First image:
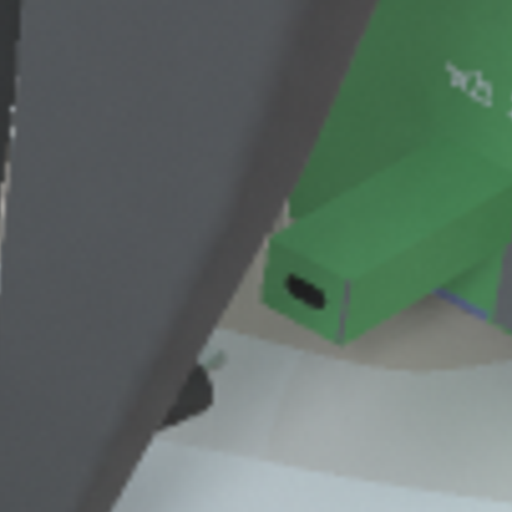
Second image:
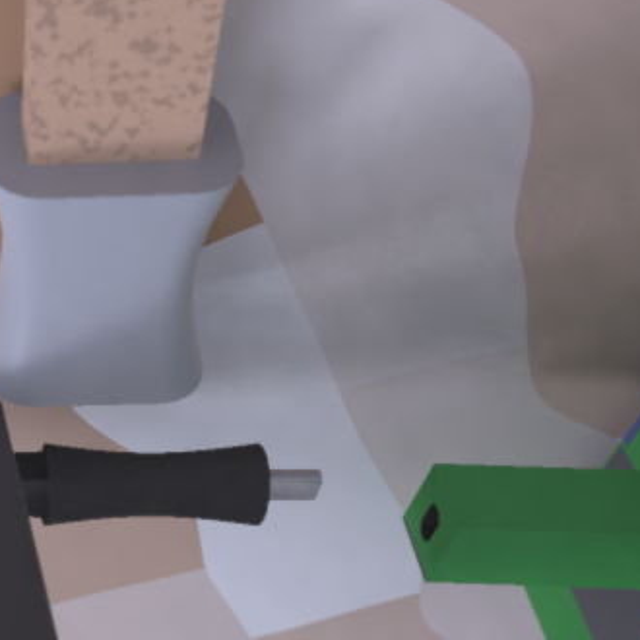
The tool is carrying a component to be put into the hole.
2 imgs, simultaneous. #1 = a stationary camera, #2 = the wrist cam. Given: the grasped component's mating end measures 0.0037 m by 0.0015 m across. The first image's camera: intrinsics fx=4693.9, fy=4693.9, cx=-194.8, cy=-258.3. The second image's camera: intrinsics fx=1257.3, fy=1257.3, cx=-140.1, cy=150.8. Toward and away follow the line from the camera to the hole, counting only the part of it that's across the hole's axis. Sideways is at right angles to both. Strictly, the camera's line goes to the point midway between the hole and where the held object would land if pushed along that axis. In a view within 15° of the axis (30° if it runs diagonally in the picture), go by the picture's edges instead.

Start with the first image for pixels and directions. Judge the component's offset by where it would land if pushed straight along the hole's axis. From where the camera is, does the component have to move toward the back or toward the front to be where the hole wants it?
front

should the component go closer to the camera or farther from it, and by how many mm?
closer to the camera, 3.1 mm
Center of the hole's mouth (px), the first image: (305, 292)
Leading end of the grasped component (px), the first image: (209, 351)
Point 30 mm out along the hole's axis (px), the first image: (79, 429)
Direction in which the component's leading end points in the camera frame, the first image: [0.65, -0.30, 0.70]
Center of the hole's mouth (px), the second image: (429, 523)
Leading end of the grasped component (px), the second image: (316, 484)
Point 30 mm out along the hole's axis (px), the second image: (100, 512)
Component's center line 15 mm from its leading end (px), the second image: (151, 484)
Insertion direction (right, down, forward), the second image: [1.00, 0.04, 0.02]
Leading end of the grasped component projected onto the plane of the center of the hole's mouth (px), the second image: (428, 488)
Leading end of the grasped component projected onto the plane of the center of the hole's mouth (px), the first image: (284, 306)
